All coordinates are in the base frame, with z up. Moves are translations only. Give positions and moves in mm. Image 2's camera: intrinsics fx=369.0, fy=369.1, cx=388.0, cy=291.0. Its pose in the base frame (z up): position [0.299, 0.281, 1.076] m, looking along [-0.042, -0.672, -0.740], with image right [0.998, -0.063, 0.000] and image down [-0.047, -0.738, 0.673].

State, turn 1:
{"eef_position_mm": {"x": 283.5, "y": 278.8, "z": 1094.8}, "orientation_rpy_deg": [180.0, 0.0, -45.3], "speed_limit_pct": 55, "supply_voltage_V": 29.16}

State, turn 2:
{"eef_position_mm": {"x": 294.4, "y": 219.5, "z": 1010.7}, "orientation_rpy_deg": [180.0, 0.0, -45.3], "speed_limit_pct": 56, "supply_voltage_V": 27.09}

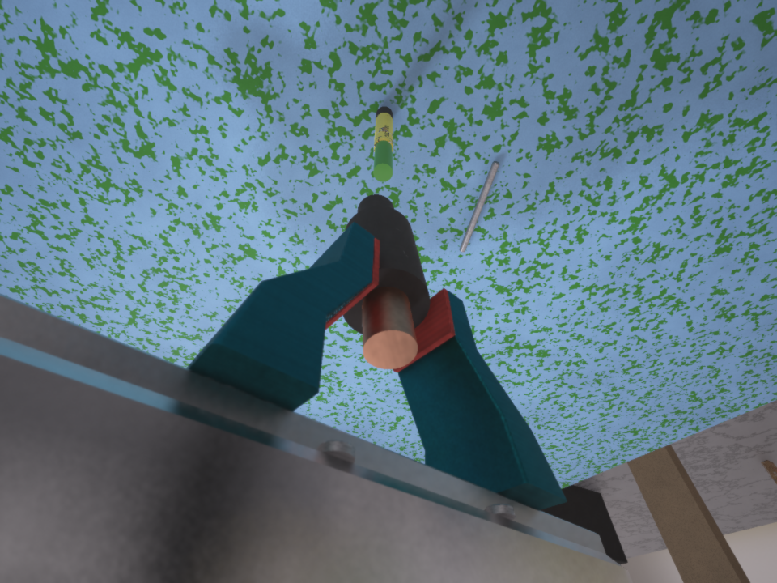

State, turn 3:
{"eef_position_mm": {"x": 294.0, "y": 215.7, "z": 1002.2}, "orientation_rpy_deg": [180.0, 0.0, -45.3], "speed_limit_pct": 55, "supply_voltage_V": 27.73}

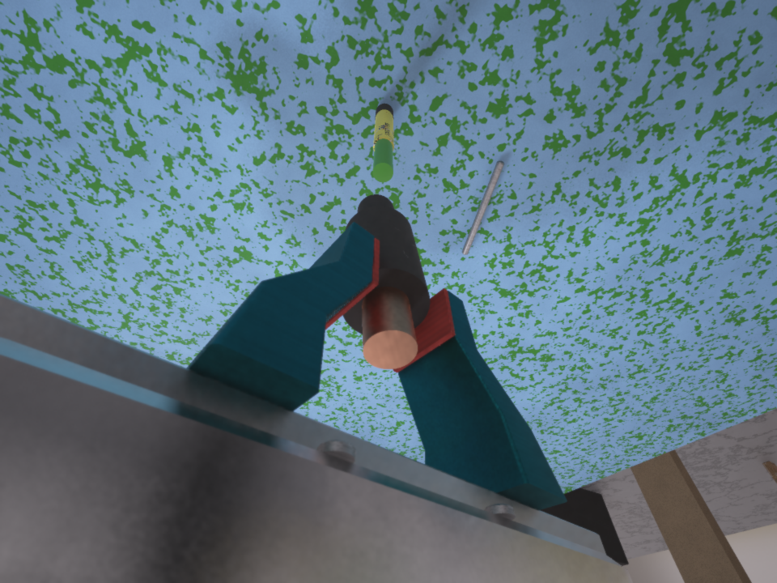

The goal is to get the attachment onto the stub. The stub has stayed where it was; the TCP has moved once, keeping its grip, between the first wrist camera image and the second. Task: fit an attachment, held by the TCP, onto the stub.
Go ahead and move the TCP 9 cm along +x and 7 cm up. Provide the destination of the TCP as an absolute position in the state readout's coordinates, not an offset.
{"x": 384.0, "y": 215.7, "z": 1072.2}
